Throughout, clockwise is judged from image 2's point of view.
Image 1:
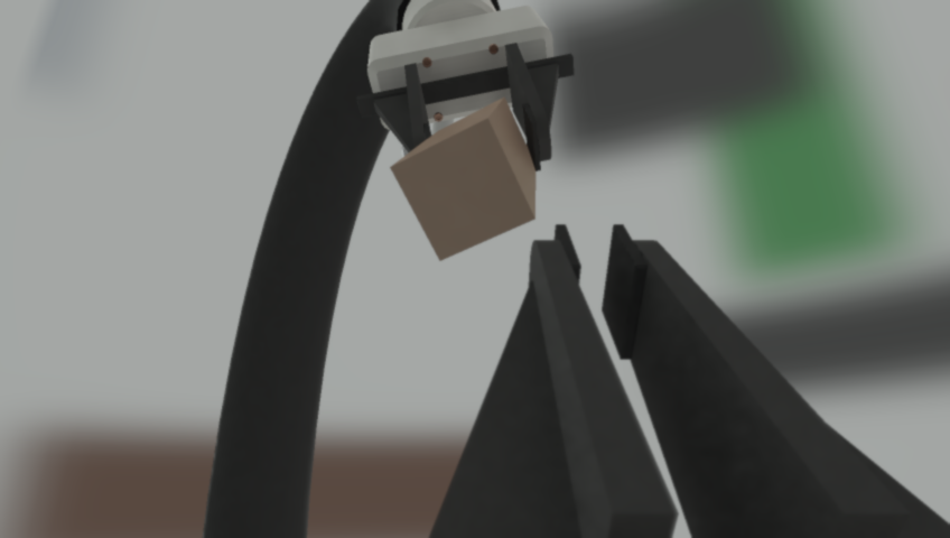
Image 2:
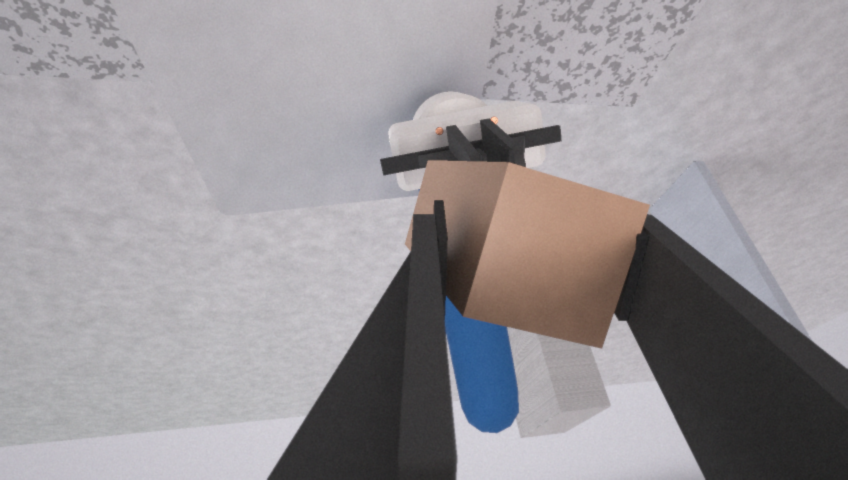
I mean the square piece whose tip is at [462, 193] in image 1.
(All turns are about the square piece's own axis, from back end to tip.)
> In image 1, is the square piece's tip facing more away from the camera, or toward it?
toward
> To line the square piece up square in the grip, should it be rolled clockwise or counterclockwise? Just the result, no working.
counterclockwise
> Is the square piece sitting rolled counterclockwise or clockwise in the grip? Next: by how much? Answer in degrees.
clockwise, 15.8°
